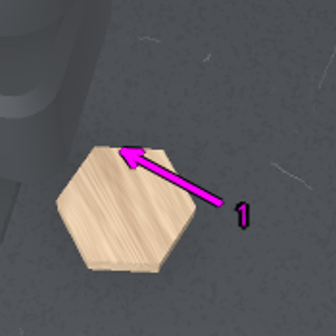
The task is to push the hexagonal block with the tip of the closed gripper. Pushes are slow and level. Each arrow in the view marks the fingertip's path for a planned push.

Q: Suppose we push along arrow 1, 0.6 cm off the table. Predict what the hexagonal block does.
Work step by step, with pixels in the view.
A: The push goes from (219, 203) to (123, 151).
In the view, it goes mostly left.
The center of mass is at (125, 208).
The push's line passes above the center of mass.
Pushing left, above the center of mass, turns it counterclockwise.
Answer: It slides, and turns counterclockwise by about 25° (seen from above).
